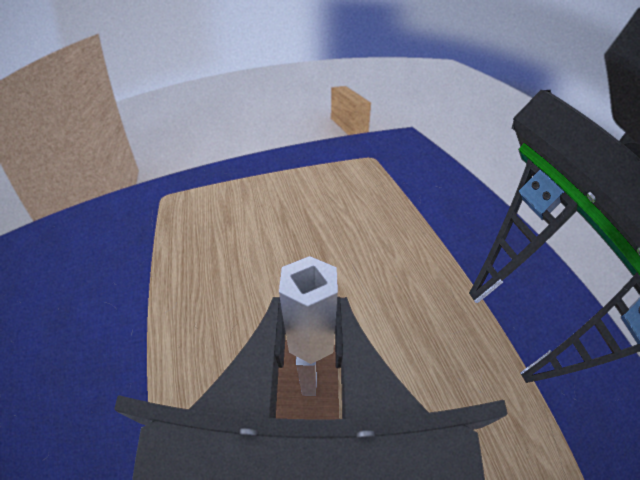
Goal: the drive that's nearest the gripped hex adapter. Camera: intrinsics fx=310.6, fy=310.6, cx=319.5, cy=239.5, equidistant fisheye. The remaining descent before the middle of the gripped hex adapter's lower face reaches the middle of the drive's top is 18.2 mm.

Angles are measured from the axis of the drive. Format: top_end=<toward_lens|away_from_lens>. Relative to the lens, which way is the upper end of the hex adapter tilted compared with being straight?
top_end=away_from_lens
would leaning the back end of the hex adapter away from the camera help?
no
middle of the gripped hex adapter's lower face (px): (311,342)
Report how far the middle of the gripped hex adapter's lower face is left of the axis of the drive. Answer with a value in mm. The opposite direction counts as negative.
-3.1
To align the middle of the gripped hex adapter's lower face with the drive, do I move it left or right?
left
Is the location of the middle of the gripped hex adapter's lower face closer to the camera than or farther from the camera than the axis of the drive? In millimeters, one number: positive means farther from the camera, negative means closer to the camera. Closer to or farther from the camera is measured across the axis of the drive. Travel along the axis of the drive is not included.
-1.0
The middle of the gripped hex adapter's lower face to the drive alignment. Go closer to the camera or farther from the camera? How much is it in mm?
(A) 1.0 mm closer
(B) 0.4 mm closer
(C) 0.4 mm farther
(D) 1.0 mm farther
D
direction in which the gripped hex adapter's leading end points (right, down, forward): [0.00, 0.75, 0.67]
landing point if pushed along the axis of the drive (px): (312,357)
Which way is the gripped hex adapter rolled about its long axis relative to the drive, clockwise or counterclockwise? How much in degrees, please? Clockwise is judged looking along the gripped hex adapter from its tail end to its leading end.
counterclockwise, 30 degrees
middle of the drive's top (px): (305,356)
